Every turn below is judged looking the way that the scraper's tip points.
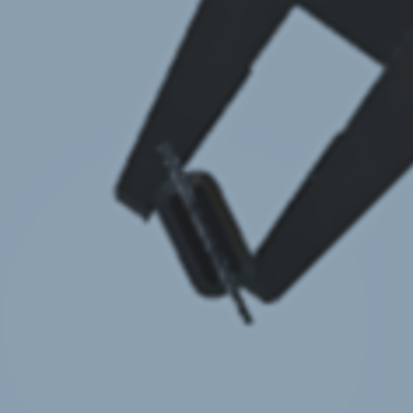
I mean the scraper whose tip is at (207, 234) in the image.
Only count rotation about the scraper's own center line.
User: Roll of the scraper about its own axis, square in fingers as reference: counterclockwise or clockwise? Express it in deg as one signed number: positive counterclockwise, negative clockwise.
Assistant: 29

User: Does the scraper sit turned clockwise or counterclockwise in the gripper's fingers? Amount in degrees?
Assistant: 29° counterclockwise
